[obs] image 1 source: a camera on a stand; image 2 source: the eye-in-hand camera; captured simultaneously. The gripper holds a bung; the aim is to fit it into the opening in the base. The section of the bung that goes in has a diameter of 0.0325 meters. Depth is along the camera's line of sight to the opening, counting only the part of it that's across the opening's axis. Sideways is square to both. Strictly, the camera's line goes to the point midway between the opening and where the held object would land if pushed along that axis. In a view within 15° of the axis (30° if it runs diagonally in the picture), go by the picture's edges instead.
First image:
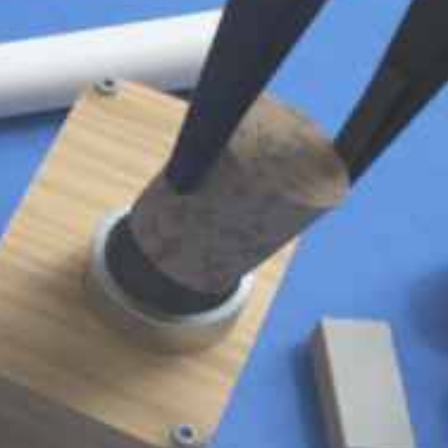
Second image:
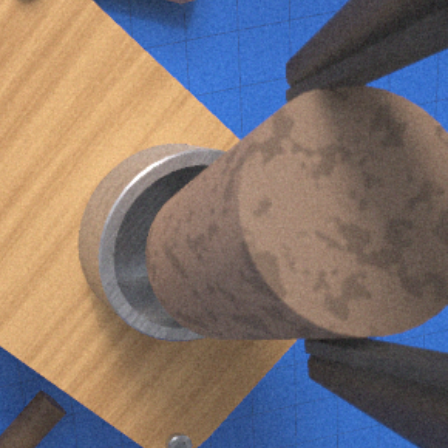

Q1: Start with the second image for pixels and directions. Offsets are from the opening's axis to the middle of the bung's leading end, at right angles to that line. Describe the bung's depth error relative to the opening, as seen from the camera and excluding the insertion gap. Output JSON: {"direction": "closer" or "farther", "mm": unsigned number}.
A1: {"direction": "farther", "mm": 1.1}
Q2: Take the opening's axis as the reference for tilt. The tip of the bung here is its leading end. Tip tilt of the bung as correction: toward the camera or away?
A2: As correction, the tip should be tilted 11° toward the camera.
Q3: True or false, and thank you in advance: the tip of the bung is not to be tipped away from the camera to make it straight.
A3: True
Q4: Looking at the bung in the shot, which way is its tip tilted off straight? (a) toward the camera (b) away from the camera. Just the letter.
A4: b
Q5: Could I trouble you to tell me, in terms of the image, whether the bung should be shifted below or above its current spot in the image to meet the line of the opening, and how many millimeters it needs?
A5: Below, 0.7 mm
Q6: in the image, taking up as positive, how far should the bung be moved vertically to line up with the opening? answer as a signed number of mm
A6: -0.7 mm
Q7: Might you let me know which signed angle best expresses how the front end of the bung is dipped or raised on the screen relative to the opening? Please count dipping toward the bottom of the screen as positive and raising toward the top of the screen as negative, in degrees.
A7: +21°
